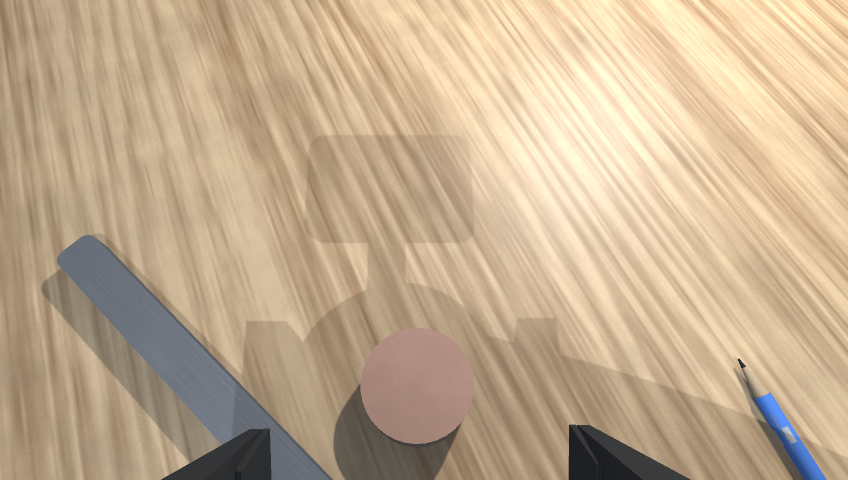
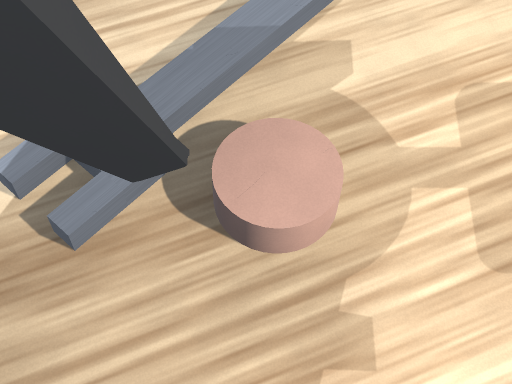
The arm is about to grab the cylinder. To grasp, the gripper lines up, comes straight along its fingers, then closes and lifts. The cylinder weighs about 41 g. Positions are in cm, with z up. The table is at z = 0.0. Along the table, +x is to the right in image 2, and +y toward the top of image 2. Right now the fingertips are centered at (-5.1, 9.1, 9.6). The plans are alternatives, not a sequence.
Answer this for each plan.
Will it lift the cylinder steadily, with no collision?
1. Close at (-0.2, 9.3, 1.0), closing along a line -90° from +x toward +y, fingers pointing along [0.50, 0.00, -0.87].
Yes
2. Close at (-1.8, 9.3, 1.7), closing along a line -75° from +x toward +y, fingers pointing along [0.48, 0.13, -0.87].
Yes
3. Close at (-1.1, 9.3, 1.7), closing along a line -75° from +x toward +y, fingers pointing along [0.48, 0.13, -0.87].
Yes
